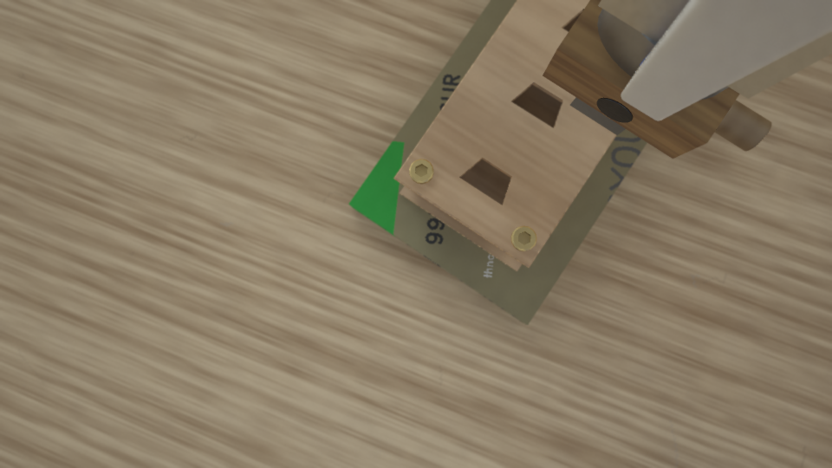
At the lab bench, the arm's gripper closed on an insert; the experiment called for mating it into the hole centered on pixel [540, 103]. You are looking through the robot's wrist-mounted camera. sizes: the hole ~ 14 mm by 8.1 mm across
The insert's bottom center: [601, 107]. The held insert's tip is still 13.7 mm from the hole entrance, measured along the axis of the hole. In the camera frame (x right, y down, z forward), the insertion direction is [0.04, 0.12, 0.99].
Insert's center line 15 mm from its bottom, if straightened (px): [622, 83]
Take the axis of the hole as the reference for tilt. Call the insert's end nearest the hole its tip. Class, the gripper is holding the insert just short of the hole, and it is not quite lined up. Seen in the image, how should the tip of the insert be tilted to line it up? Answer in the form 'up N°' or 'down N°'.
down 3°
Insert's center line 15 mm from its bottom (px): [623, 86]
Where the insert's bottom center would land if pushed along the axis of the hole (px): [585, 125]
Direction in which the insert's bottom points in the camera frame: [0.04, 0.07, 1.00]
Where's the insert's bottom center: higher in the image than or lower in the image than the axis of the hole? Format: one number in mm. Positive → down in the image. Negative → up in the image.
6.6
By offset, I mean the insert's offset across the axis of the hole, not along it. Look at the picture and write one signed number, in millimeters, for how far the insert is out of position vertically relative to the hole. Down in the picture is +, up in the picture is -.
+6.6 mm
